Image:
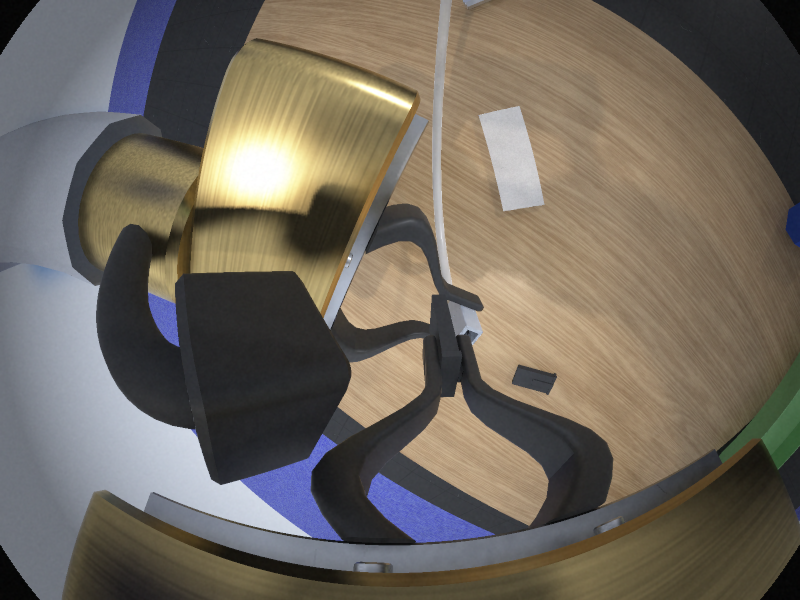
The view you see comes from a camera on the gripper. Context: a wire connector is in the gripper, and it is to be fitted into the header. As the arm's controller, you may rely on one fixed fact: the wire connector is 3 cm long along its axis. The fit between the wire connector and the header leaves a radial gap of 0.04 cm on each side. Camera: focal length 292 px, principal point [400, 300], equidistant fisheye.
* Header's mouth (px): [462, 345]
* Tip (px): [437, 312]
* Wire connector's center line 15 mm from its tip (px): [442, 341]
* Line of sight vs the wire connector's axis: 37°
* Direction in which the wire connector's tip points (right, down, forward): [-0.01, -0.56, 0.83]
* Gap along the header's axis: 3.8 mm
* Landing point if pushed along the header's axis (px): [435, 305]
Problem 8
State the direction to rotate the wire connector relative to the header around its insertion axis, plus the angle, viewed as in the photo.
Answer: clockwise, 26°
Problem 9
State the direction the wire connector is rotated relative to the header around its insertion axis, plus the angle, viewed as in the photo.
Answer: counterclockwise, 26°
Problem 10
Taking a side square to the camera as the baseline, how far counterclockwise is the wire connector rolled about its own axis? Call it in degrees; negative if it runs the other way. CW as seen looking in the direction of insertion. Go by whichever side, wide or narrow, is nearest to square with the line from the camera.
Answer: -12
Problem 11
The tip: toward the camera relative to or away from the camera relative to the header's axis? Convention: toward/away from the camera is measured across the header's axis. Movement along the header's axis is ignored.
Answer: Toward
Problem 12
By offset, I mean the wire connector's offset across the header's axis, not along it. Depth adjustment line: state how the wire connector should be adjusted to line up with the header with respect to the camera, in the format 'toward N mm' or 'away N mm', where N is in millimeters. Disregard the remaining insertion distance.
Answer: away 21.9 mm
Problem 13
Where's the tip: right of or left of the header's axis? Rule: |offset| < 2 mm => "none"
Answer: Left
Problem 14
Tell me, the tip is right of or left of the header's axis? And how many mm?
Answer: 6.4 mm left
